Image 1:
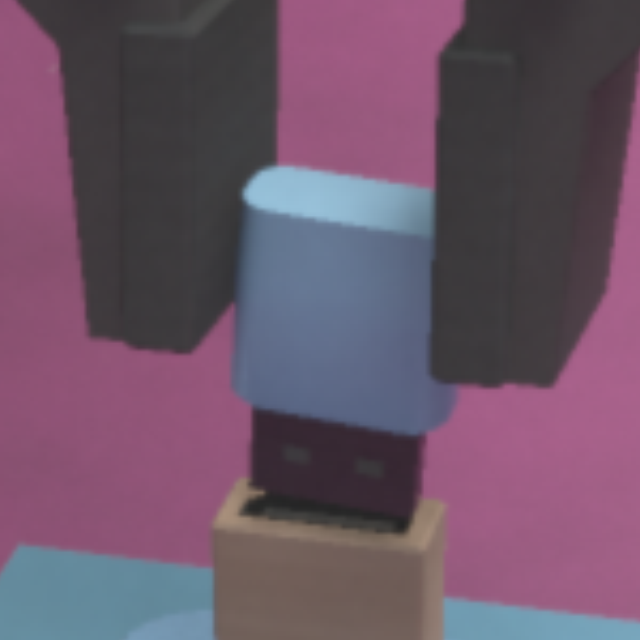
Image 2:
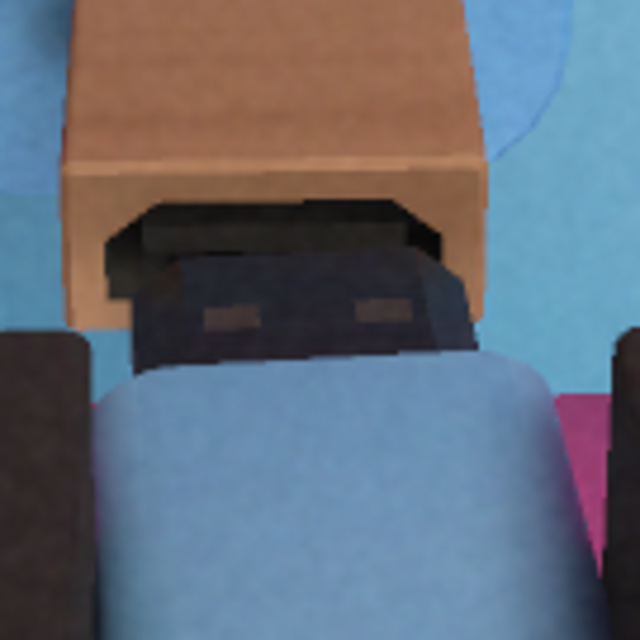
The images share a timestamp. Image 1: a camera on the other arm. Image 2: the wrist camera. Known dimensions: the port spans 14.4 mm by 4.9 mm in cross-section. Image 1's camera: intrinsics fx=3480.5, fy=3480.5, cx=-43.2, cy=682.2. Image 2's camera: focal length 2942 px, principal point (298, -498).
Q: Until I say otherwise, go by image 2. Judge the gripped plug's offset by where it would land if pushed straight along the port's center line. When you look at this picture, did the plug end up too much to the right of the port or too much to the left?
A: right
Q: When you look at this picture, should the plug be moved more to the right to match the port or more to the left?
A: left
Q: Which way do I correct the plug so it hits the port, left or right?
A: left
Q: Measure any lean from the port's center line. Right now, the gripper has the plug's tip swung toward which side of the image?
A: Left
